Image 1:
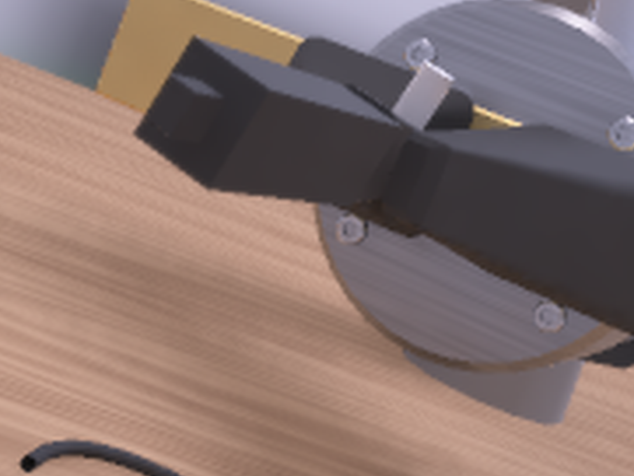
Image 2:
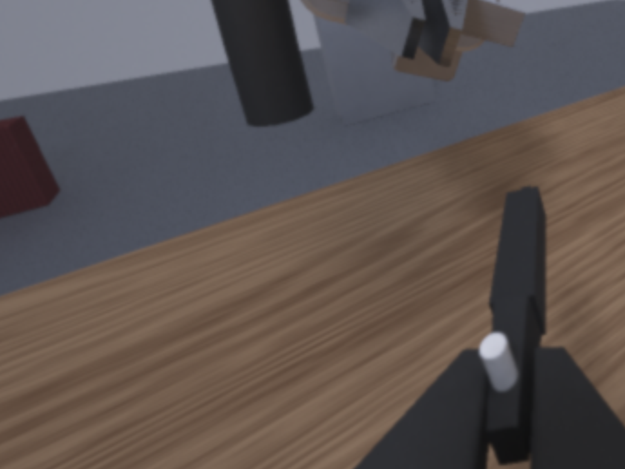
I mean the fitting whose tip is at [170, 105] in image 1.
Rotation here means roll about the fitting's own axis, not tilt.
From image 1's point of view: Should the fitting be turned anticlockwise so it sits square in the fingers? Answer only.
yes
